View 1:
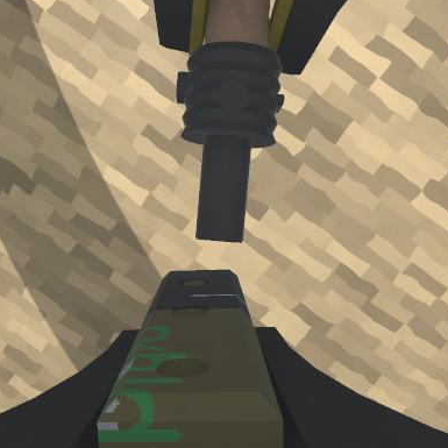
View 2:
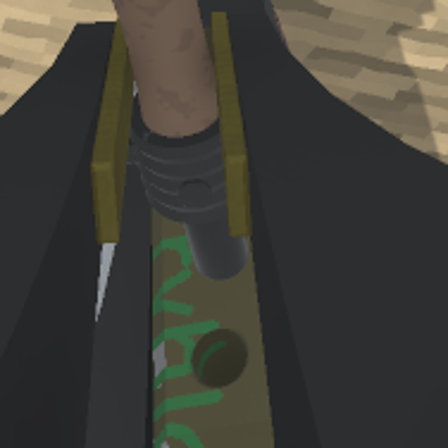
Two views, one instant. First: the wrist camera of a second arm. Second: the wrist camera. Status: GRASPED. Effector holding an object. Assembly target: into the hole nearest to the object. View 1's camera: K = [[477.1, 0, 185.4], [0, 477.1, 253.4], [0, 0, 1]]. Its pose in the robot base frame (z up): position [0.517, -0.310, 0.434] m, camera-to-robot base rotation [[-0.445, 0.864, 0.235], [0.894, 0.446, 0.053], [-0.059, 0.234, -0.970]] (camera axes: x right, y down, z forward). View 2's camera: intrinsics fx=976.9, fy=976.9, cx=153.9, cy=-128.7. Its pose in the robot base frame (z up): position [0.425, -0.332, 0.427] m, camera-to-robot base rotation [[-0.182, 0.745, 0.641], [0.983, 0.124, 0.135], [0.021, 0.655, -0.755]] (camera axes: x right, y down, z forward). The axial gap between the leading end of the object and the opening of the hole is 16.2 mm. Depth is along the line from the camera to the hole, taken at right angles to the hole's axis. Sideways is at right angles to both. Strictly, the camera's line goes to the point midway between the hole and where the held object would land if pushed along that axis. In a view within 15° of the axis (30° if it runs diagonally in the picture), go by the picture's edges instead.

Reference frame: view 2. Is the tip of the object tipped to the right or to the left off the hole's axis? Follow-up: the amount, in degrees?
8° left
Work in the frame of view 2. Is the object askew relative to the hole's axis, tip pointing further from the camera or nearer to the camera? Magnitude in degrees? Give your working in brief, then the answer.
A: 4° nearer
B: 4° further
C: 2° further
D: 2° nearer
If it were straight, the object would be seen about 35° from end-on
It's seen about 39° from end-on
Its back end leans 39 - 35 = 4° further from the camera, so its tip points nearer to the camera
Answer: A
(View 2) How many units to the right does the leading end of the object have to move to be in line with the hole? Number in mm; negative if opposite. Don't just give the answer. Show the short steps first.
Tip at (221, 257), hole at (218, 355)
Gap along the axis ≈ 16.2 mm
Pushed straight in, it lands at (257, 328)
Its miss has a component of 48.0 px to the right
Scale that way ≈ 8.22 px/mm
Offset = 48.0 / 8.22 = 5.8 mm
Answer: -5.8
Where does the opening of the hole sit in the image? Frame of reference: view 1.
(182, 365)
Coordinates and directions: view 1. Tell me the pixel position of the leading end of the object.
(218, 240)
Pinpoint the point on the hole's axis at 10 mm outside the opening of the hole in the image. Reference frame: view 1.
(179, 292)
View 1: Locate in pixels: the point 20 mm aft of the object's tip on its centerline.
(232, 88)
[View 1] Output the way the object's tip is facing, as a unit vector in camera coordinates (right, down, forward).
[-0.08, 1.00, 0.05]
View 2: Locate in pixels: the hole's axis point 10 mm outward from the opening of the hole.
(194, 314)
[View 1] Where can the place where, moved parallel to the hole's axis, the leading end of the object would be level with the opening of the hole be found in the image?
(221, 357)
